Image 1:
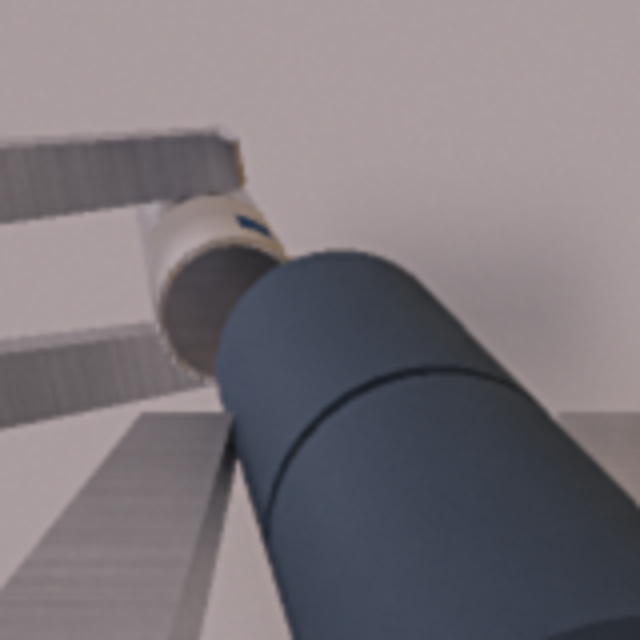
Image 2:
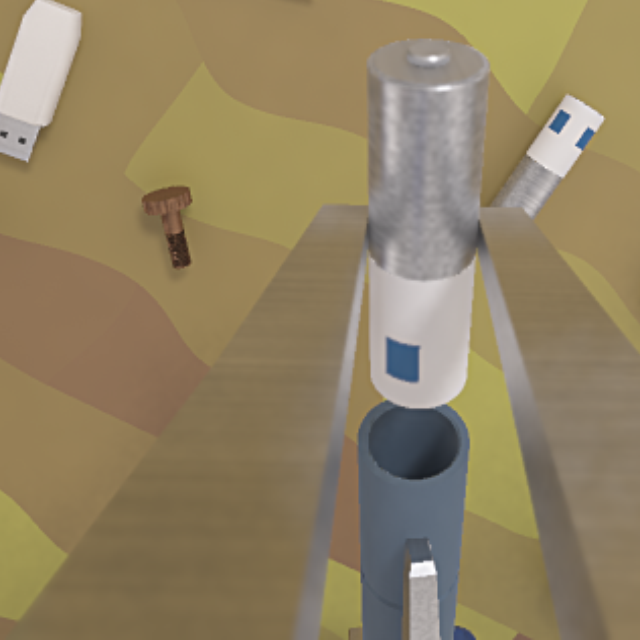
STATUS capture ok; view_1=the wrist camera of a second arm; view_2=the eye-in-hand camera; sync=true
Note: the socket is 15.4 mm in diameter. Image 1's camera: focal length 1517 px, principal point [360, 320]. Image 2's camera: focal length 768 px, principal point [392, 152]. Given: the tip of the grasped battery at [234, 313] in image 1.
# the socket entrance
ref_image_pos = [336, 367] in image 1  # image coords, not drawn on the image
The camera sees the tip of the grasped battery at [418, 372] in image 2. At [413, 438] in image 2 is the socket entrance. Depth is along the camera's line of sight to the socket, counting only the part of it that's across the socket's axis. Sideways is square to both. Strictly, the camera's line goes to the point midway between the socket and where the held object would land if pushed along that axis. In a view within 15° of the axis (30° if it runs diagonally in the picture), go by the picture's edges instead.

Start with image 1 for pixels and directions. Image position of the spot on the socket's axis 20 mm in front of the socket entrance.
[301, 308]

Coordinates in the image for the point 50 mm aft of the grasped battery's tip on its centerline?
[194, 216]

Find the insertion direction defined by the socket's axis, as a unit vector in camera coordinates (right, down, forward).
[0.18, 0.24, -0.95]

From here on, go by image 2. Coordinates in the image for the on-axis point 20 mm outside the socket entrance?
[415, 351]

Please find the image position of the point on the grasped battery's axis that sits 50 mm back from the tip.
[428, 60]

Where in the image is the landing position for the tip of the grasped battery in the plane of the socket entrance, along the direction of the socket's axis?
[415, 468]

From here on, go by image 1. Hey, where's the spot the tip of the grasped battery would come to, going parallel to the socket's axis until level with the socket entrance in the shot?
[260, 379]

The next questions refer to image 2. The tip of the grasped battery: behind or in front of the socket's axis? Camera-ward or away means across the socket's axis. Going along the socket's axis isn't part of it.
In front

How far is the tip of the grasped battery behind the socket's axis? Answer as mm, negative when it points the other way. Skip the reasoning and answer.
-6.0
